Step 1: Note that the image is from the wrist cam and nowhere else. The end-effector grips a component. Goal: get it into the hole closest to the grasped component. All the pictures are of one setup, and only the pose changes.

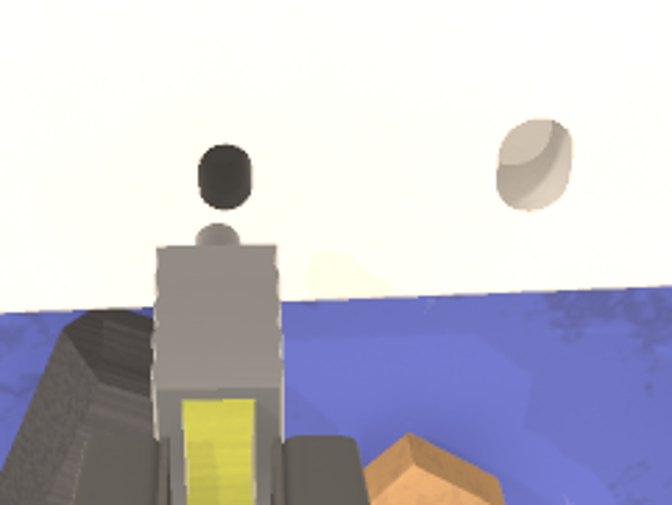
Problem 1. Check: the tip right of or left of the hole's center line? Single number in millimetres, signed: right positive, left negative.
-1.5
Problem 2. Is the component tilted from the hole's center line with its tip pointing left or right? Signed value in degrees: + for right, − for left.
2

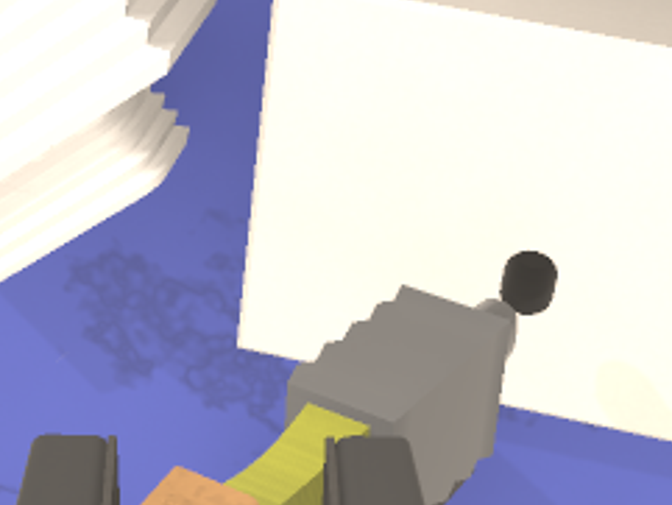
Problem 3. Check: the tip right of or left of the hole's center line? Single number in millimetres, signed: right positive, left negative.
-2.2
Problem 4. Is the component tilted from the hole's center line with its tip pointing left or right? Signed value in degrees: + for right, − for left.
20

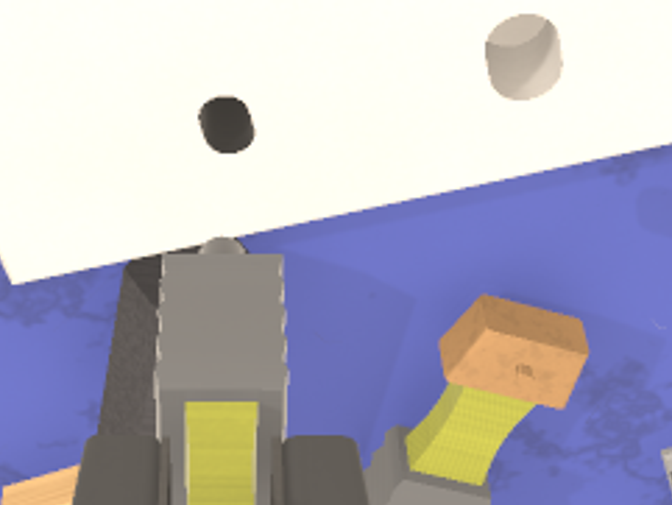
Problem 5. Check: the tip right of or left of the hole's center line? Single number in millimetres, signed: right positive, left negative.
-1.2
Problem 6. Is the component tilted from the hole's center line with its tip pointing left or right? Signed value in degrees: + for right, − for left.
1
